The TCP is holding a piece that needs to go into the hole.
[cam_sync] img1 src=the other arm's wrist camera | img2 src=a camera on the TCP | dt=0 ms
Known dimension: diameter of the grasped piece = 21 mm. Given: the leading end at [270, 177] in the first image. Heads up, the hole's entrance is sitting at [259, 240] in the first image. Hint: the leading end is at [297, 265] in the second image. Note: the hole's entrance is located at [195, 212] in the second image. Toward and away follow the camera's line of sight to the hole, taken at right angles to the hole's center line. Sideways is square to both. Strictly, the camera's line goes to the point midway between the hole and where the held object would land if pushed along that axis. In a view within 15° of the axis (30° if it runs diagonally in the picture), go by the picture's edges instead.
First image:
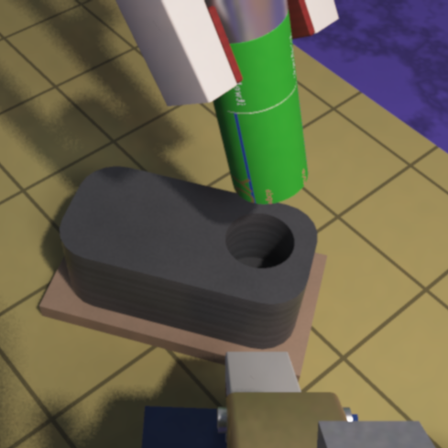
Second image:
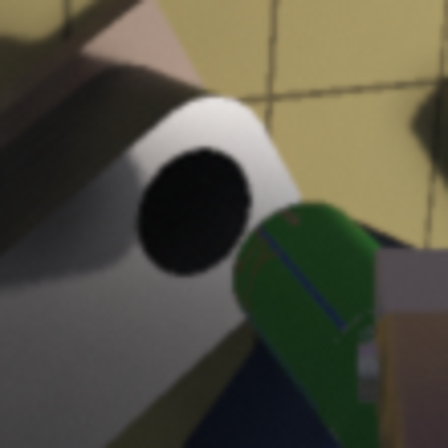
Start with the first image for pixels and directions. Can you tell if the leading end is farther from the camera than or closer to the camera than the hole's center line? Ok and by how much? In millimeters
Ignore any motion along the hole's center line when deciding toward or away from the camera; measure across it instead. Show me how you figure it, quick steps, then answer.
The first image: leading end at [270, 177], hole at [259, 240]
The second image: leading end at [297, 265], hole at [195, 212]
Let g be the gap along the axis, d the offset away from the first image's camera, and s the offset to the right in the first image
s ≈ 0.0 mm
In the first image it looks 17.5 mm out along the axis: 0.62 g + 0.79 d = 17.5
In the second image it looks 16.8 mm out along the axis: 0.59 g - 0.76 d + 0.28 s = 16.8
Solving: g = 28.3 mm, d = -0.1 mm
So: 0.1 mm closer

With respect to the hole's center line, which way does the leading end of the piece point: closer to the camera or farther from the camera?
closer

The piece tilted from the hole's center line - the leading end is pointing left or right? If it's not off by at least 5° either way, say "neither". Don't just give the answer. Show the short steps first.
Leading end at [270, 177]
50 mm back along its center line: [240, 14]
If it were straight, that would be at [296, 19]
The difference has a component of 56.0 px left
At about 4.57 px/mm, that's 56.0 / 4.57 = 12.3 mm
Its back end leans asin(12.3 / 50) = 14° that way, so its leading end points right
So: right
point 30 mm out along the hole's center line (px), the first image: [270, 173]
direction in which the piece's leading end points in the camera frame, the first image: [0.21, 0.61, 0.76]
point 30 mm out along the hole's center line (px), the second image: [304, 268]
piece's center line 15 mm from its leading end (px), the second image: [339, 314]
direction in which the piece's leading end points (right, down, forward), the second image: [-0.40, -0.38, 0.84]
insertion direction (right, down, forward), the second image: [-0.59, -0.23, 0.77]
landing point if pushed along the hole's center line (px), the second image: [195, 212]
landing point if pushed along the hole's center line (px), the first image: [259, 240]
